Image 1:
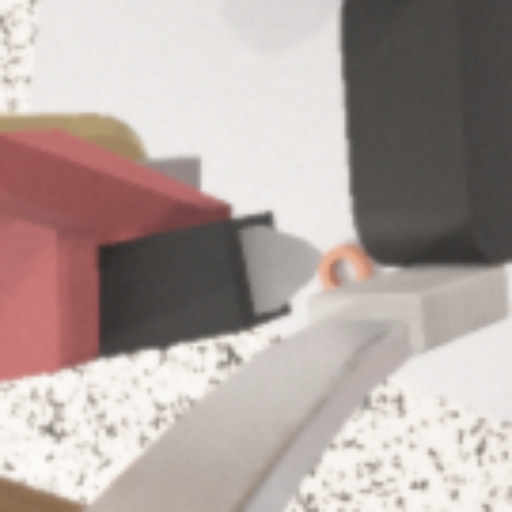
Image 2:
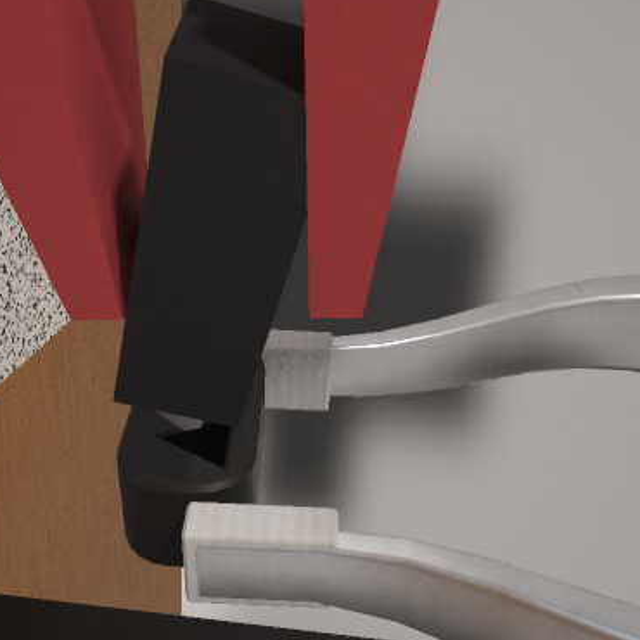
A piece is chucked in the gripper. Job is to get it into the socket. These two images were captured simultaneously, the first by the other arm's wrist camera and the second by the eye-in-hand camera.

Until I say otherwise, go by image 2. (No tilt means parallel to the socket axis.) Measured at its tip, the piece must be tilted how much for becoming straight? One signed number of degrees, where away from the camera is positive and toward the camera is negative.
-10°
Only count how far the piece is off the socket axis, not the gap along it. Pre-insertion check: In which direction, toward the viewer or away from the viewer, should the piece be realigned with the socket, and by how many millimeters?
Away from the viewer, 9 mm
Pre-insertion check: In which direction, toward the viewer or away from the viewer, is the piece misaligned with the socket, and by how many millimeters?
Toward the viewer, 9 mm
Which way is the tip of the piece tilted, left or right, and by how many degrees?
Left, 11 degrees
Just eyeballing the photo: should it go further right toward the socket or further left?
It should go further right.
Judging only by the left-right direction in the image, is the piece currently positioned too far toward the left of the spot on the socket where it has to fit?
Yes
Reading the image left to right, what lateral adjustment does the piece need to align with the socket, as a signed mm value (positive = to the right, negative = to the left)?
+4 mm
